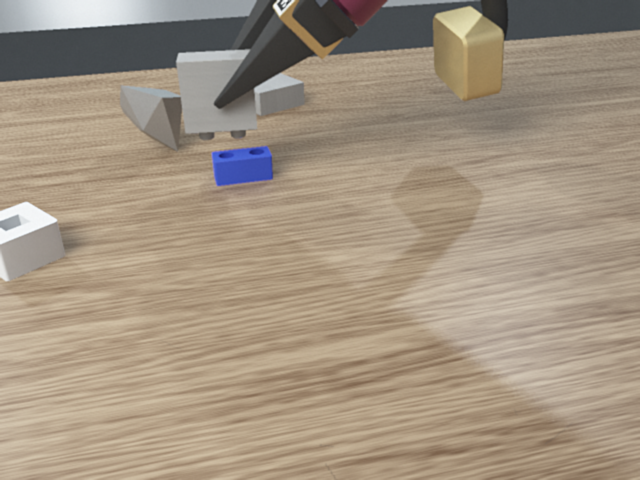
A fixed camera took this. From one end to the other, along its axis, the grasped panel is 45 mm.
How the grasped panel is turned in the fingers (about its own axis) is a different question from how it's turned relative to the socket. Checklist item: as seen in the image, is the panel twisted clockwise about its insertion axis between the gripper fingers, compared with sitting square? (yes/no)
Yes
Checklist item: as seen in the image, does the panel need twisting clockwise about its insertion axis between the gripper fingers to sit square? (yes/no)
No
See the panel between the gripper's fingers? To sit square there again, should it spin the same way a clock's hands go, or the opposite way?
It should spin the opposite way to a clock's hands, by 7°.
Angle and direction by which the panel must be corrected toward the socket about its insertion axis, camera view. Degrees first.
7° counterclockwise
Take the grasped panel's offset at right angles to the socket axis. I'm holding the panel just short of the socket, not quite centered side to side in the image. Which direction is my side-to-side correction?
Rightward.
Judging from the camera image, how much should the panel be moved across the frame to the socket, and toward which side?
9.5 mm toward the right
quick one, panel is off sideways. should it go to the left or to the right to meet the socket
to the right
